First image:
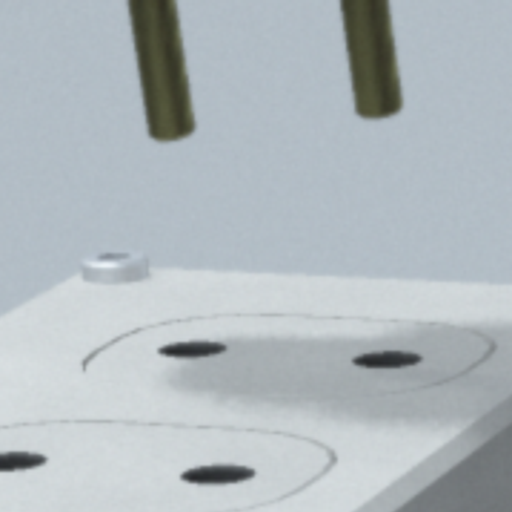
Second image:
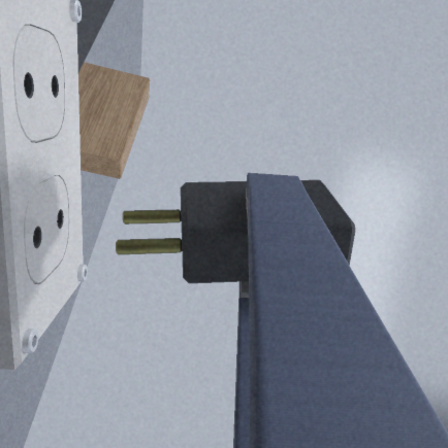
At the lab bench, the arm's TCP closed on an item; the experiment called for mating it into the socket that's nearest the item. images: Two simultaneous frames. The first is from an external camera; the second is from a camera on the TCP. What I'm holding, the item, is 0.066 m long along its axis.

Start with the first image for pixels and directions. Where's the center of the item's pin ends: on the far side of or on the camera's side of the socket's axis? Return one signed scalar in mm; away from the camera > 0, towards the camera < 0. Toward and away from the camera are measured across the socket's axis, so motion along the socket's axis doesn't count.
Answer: 0

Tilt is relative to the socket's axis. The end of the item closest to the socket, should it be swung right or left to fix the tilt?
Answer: It should be swung left.

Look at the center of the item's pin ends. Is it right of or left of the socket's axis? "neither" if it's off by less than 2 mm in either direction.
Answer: neither

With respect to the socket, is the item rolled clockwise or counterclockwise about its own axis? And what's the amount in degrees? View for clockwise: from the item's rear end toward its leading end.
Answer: 11 degrees counterclockwise

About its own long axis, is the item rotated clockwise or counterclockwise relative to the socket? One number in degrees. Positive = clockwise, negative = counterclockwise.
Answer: -11

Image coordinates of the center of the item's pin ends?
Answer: [276, 125]

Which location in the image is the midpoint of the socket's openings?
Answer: [289, 354]

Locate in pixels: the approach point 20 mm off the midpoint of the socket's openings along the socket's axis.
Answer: [280, 133]

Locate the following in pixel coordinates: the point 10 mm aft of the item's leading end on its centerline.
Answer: [259, 14]

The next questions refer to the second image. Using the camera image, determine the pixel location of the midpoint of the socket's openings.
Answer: [49, 227]

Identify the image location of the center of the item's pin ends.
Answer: [119, 231]

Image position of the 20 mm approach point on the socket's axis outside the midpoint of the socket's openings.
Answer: [117, 231]

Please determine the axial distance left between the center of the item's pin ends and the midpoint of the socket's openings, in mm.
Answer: 21

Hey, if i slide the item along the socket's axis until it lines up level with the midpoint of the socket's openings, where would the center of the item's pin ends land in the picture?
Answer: [50, 227]

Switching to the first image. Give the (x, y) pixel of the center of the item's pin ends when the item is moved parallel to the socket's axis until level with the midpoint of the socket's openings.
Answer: [285, 354]
